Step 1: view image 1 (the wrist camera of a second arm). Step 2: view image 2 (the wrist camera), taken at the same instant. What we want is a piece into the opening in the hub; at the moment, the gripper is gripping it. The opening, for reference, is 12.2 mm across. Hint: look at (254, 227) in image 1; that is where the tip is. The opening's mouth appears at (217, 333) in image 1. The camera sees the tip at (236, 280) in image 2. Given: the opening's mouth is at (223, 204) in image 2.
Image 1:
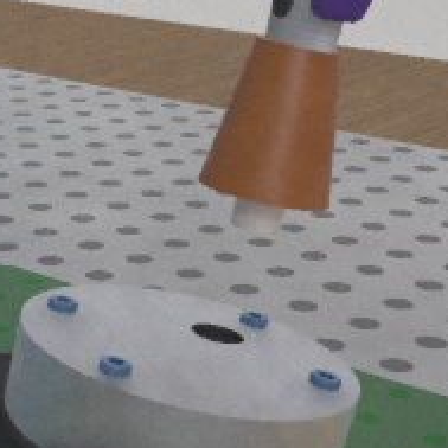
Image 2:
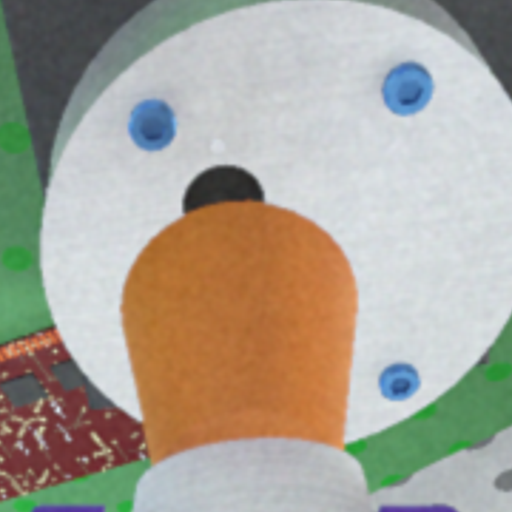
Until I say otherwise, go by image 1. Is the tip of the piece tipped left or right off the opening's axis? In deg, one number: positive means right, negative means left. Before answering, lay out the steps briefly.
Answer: Tip at (254, 227)
30 mm back along its center line: (287, 91)
If it were straight, that would be at (289, 91)
The difference has a component of 1.7 px left
At about 4.79 px/mm, that's 1.7 / 4.79 = 0.4 mm
Its tail end leans asin(0.4 / 30) = 1° that way, so its tip points right
So: 1
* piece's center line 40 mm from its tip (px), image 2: (248, 485)
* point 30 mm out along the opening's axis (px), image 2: (237, 314)
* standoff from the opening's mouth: 25.4 mm
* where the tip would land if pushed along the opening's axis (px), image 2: (225, 190)
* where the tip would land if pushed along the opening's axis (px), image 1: (226, 335)
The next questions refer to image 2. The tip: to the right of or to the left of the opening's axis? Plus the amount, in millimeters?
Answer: right, 0.5 mm
